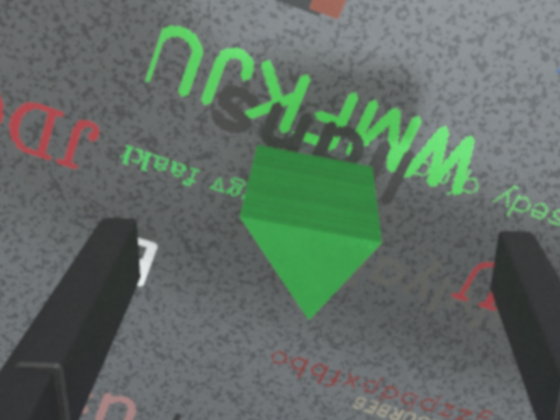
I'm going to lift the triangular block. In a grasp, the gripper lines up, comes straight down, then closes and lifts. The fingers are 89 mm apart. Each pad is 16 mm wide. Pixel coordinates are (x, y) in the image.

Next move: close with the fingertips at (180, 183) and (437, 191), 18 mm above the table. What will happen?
It's held firmly, and lifts cleanly.
